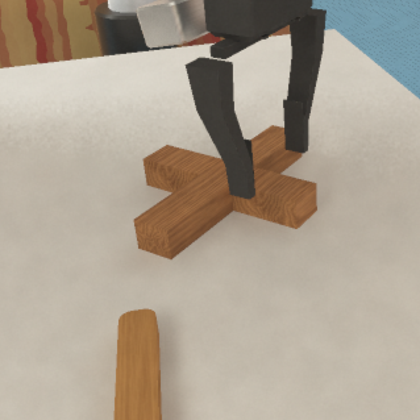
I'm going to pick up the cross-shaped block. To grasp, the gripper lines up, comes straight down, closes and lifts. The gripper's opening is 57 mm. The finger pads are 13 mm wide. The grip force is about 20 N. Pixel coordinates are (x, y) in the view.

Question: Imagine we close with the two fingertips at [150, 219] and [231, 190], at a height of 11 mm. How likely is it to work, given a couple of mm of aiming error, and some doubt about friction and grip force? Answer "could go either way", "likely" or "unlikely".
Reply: unlikely
